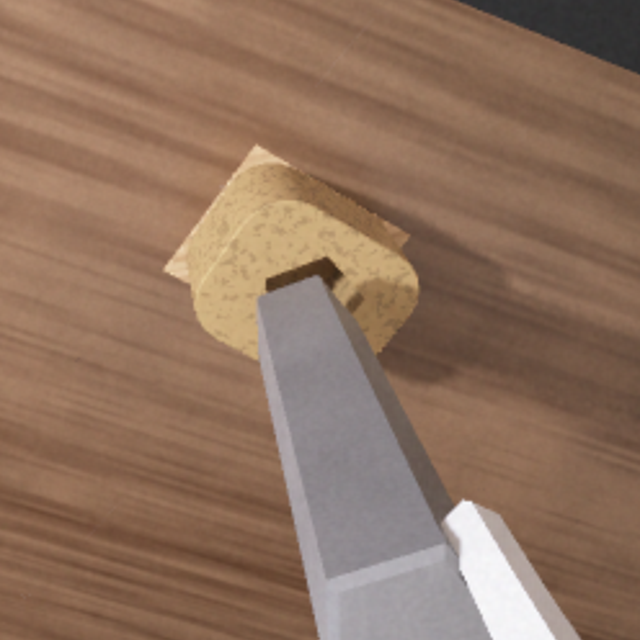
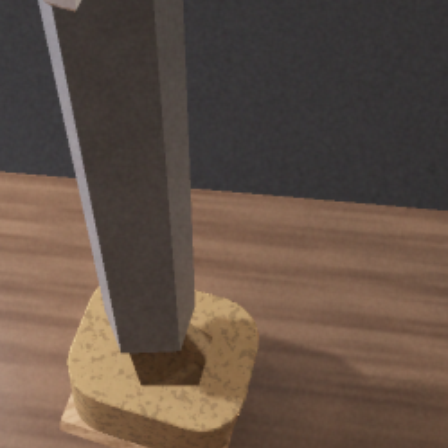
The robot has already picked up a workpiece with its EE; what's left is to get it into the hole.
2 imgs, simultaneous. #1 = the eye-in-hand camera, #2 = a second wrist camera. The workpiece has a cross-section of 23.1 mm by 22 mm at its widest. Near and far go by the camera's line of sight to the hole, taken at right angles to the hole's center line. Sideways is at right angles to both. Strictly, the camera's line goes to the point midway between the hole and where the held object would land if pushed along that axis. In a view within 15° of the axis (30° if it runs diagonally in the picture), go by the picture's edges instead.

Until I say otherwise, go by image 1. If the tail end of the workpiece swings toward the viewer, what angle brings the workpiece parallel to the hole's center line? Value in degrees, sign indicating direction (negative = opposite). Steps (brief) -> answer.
If it were straight, the workpiece would be seen about 32° from end-on
It's seen about 22° from end-on
Its tail end leans 32 - 22 = 10° toward the viewer, so its tip points away from the viewer
So: -10

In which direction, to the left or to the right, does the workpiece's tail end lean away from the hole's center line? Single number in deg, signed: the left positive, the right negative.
0

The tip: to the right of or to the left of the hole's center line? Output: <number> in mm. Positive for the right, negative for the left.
-3.6

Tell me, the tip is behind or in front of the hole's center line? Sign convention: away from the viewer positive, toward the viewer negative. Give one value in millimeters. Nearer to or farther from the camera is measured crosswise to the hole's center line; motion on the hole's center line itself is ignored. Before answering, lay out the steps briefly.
Image 1: tip at [301, 323], hole at [310, 303]
Image 2: tip at [150, 322], hole at [168, 349]
Let g be the gap along the axis, d the offset away from image 1's camera, and s the offset to the right in image 1
s ≈ -3.6 mm
In image 1 it looks 3.4 mm out along the axis: 0.52 g + 0.86 d + 0.01 s = 3.4
In image 2 it looks 6.1 mm out along the axis: 0.44 g - 0.63 d + 0.64 s = 6.1
Solving: g = 13.3 mm, d = -4.0 mm
So: -4.0

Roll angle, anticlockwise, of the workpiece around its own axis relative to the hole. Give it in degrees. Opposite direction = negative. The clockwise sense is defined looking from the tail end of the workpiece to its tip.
0

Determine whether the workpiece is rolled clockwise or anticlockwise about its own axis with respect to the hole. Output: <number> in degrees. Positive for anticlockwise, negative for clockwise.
0

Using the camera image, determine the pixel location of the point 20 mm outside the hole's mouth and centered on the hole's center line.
[329, 347]

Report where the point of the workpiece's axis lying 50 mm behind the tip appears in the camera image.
[339, 427]

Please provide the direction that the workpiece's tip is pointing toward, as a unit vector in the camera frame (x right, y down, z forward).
[0.06, -0.25, 0.97]

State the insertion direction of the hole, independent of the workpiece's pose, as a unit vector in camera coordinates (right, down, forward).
[-0.01, -0.41, 0.91]

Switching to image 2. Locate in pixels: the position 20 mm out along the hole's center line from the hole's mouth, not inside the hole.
[173, 313]

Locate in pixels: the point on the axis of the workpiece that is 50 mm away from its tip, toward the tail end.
[130, 171]

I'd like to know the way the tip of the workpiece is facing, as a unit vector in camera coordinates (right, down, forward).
[0.14, 0.63, 0.76]

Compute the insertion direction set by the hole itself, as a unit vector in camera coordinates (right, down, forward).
[0.04, 0.52, 0.85]

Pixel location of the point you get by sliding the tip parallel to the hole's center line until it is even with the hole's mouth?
[148, 346]

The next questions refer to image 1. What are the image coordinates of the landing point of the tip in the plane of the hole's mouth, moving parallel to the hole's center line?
[290, 294]

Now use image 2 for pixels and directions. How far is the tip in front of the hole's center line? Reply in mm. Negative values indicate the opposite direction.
-0.4
